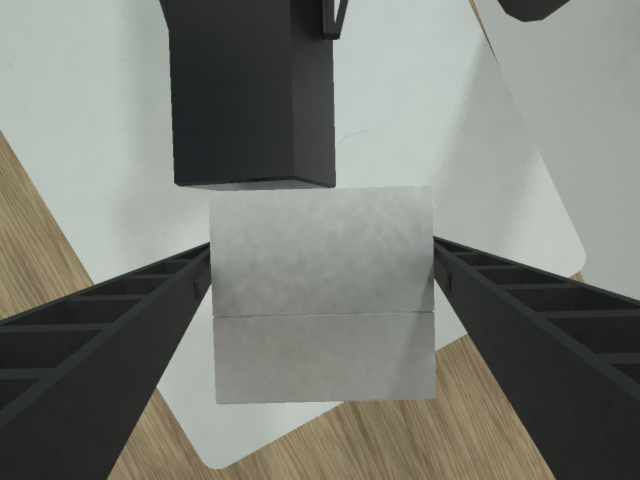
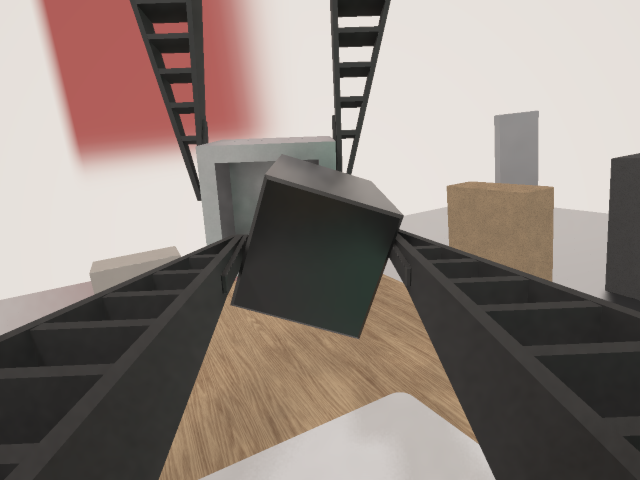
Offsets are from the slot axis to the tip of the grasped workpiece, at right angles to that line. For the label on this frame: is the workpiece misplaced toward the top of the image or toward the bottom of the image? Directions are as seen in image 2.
Top
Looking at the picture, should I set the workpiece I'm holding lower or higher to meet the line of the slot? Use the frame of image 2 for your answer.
lower
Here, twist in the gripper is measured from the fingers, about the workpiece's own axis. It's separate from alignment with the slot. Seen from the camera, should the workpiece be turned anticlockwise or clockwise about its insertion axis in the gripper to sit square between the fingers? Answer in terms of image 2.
Anticlockwise
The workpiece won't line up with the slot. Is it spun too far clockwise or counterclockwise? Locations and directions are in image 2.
It's spun 19° too far clockwise.
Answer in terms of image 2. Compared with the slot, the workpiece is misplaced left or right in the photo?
Right
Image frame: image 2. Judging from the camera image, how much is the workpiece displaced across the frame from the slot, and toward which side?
17.1 mm toward the right
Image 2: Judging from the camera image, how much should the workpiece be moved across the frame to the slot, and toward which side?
17.1 mm toward the left
